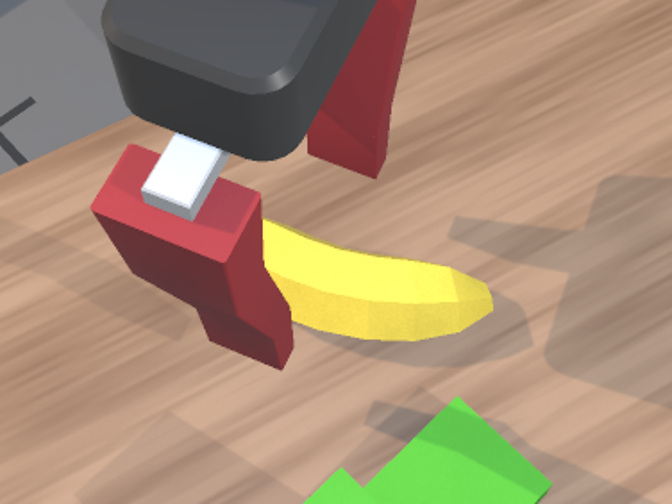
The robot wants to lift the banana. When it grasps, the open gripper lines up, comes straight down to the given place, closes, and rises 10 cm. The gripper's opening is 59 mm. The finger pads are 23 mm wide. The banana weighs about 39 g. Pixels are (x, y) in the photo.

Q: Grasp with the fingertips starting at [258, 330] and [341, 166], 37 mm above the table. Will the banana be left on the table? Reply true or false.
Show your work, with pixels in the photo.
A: Way in: clear.
Between the pads: nothing. They close 11 mm short of it.
Answer: true
